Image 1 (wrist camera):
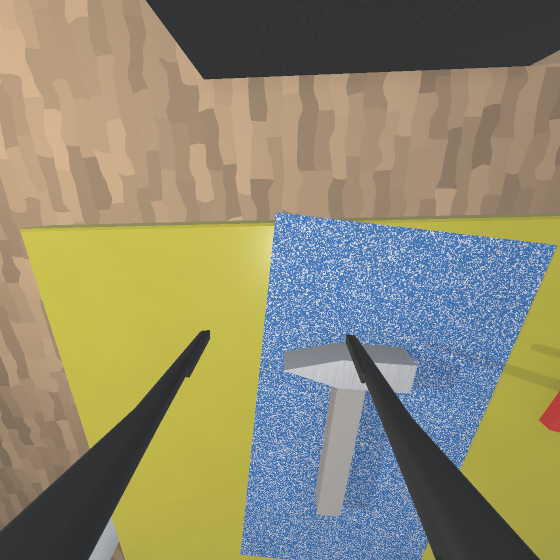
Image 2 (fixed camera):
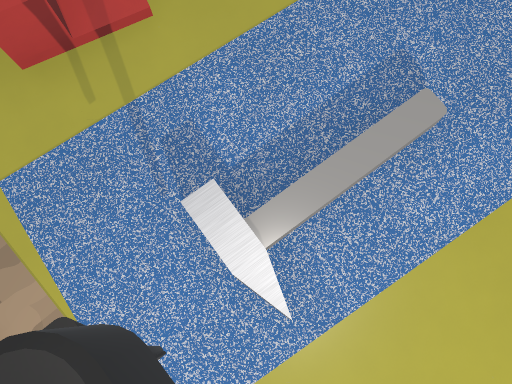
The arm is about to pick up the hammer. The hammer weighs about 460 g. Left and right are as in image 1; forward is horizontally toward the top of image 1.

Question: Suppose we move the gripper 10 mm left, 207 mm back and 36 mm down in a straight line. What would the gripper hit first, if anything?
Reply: Nothing
